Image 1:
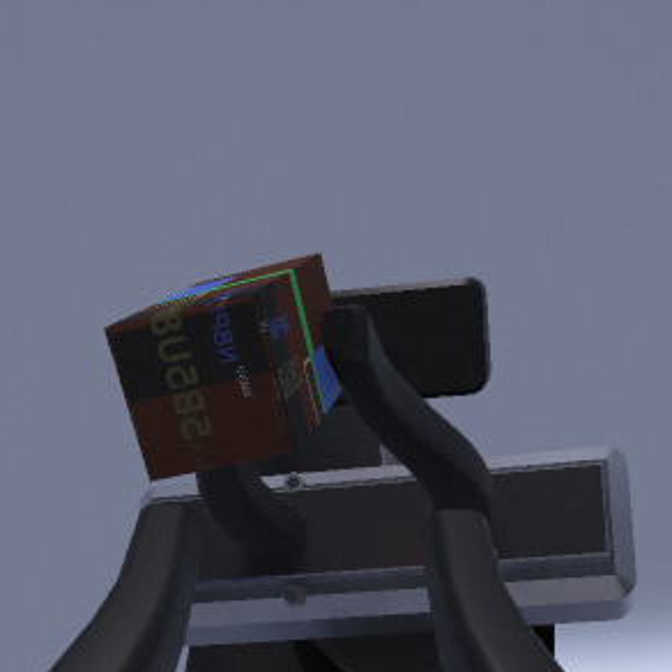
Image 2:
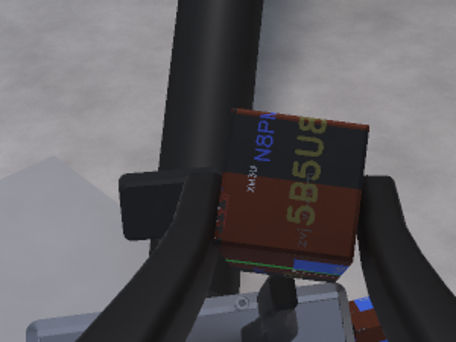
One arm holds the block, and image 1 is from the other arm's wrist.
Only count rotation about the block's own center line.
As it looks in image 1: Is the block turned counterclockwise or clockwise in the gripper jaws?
counterclockwise
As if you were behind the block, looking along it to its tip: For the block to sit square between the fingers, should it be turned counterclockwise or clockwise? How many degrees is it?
counterclockwise, 6.4°
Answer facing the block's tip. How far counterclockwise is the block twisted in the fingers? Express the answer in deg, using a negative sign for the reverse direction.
6.4
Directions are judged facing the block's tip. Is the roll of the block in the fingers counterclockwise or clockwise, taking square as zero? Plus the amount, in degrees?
counterclockwise, 6.4°
